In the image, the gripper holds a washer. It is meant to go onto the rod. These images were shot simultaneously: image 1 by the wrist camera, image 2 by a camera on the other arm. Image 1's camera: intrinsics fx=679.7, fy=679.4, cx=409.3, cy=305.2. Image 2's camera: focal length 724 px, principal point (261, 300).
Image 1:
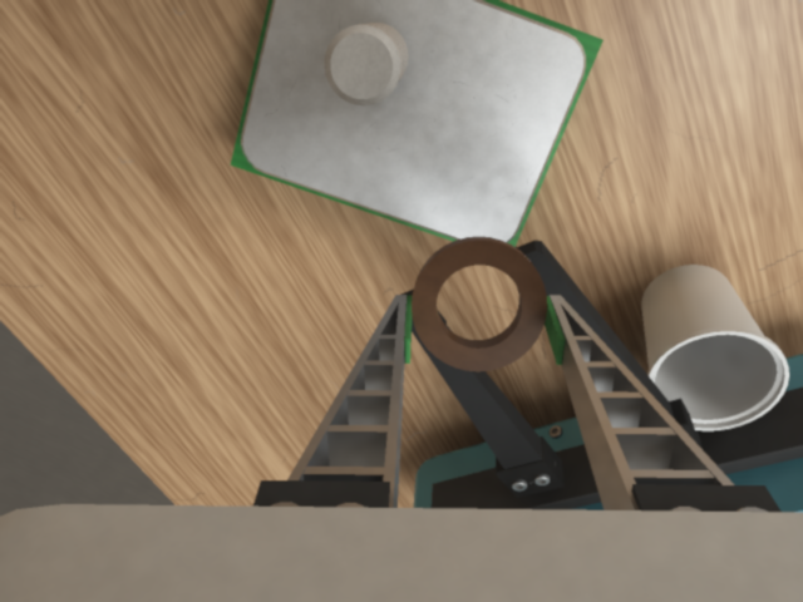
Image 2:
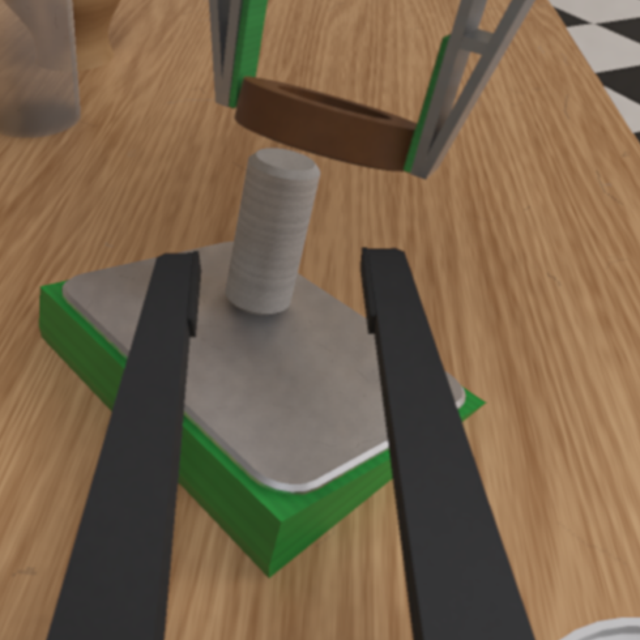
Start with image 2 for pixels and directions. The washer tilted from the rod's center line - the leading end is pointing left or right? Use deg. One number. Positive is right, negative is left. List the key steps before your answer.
Leading end at (323, 143)
10 mm back along its center line: (342, 76)
If it were straight, that would be at (338, 77)
The difference has a component of 4.5 px right
At about 6.83 px/mm, that's 4.5 / 6.83 = 0.7 mm
Its rear end leans asin(0.7 / 10) = 4° that way, so its leading end points left
Answer: -4

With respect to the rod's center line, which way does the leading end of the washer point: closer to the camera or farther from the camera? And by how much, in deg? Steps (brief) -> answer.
If it were straight, the washer would be seen about 73° from end-on
It's seen about 83° from end-on
Its rear end leans 83 - 73 = 10° farther from the camera, so its leading end points closer to the camera
Answer: 10° closer

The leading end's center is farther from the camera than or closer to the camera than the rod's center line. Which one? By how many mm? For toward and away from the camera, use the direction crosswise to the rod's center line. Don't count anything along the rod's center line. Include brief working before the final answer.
Leading end at (323, 143), rod at (285, 158)
Gap along the axis ≈ 21.2 mm
Pushed straight on, it lands at (295, 265)
Its miss has a component of 99.4 px closer to the camera
Scale that way ≈ 1.88 px/mm
Offset = 99.4 / 1.88 = 52.9 mm
Answer: 52.9 mm closer

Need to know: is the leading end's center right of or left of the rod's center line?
Right
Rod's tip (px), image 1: (361, 66)
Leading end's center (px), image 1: (477, 300)
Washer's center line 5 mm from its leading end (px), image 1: (478, 306)
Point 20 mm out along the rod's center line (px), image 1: (350, 74)
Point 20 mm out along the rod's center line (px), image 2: (303, 71)
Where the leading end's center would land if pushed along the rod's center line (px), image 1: (473, 266)

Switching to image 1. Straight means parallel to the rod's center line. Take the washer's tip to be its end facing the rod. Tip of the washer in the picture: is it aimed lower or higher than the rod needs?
lower

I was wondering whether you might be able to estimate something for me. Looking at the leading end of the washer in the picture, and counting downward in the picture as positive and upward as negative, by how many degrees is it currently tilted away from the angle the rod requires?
+10°
